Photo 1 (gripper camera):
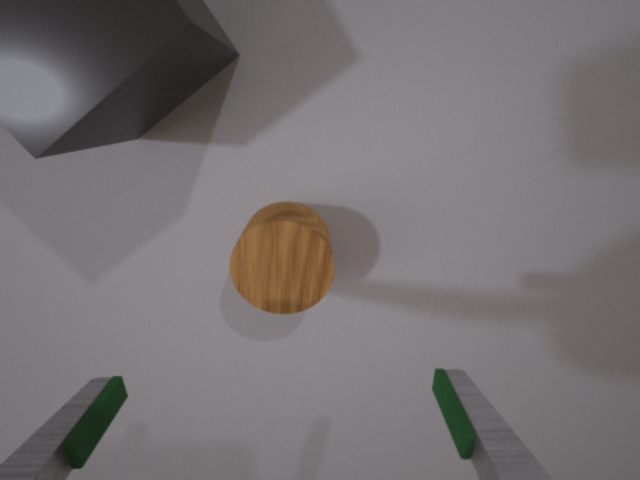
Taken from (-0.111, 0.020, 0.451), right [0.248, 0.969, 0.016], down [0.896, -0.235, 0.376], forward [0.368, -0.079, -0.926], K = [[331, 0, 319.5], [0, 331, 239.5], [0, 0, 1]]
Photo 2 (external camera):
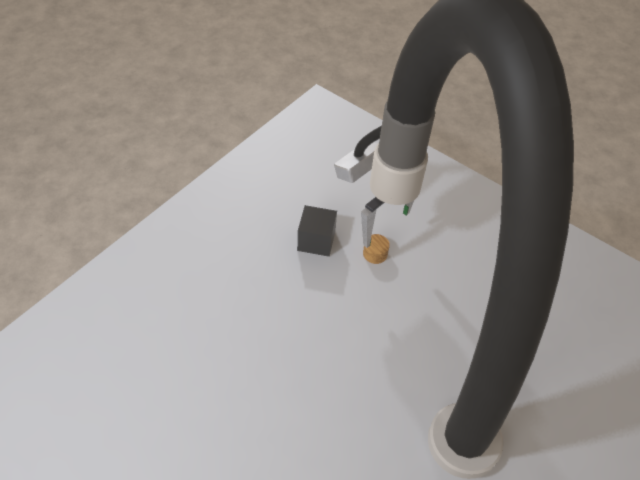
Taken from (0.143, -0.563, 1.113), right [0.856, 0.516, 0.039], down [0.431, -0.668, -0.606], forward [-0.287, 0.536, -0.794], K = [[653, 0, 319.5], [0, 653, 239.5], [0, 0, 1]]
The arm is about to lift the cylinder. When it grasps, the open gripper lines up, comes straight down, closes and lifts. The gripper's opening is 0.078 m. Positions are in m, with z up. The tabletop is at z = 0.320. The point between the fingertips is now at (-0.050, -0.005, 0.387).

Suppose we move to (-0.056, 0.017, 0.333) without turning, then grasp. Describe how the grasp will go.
A finger hits the cylinder on the way in.

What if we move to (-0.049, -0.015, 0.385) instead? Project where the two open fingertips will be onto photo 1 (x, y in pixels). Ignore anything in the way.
(95, 388) and (393, 382)

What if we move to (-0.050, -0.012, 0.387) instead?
(101, 390) and (406, 383)

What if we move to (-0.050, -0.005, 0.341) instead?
(189, 290) and (393, 286)

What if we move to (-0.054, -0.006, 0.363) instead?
(157, 319) and (404, 314)

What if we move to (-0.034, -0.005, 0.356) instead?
(192, 352) and (410, 347)

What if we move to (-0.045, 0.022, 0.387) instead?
(235, 378) and (542, 371)
